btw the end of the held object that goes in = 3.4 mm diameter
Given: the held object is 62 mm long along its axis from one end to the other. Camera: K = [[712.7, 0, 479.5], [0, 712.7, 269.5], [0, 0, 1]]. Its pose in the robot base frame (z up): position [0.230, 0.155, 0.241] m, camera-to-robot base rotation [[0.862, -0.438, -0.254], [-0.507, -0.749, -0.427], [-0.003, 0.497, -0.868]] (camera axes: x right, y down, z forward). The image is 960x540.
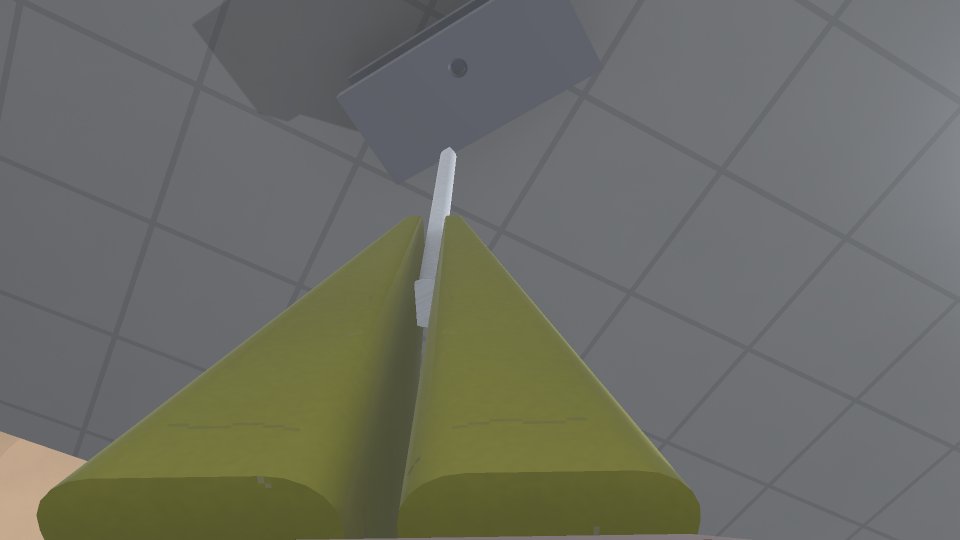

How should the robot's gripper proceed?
It's lined up and straight, so slide it straight in.
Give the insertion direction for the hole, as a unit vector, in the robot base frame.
[0.00, 0.00, -1.00]
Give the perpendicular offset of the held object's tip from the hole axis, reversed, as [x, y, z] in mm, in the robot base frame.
[-0.3, 0.1, 0.0]
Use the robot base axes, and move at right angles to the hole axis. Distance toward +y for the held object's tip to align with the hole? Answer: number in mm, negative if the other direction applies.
0
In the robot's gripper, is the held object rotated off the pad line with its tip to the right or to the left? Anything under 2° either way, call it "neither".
neither
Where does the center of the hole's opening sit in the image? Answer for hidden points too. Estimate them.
[457, 67]
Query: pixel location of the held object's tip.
[449, 148]
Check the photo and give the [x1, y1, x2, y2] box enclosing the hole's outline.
[450, 60, 465, 75]
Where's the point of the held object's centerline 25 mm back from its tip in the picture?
[442, 195]
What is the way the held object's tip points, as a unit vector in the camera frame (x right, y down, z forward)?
[0.01, -0.50, 0.87]
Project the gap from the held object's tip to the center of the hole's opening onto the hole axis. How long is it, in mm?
Hard to tell when looking along the axis: probably 58 to 81 mm. A look from the side would help.
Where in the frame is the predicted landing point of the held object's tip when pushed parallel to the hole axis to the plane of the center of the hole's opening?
[458, 67]
